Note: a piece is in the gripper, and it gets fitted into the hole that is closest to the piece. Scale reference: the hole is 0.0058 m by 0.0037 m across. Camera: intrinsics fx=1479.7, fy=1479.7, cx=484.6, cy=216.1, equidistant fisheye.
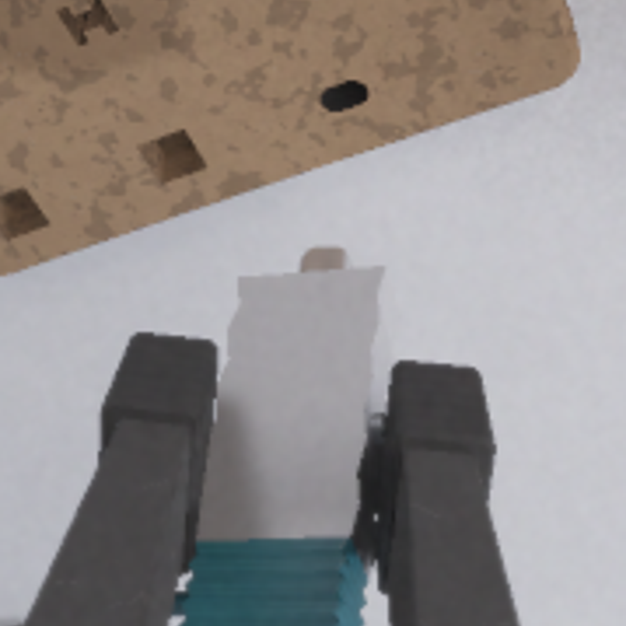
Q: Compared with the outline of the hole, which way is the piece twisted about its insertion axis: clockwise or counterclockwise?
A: It's twisted clockwise.
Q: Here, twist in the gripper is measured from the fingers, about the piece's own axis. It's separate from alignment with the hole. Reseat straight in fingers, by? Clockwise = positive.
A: +18°
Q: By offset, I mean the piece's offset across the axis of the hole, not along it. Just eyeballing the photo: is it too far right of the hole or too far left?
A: It's too far left.
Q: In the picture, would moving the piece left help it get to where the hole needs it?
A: No
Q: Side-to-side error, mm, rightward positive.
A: -2.0 mm
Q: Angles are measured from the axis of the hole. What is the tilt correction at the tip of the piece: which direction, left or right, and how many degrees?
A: Left, 7°
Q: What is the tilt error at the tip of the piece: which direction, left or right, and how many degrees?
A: Right, 7°
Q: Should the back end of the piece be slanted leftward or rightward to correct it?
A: It should be slanted rightward.
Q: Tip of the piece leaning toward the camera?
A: Yes
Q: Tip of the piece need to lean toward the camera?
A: No
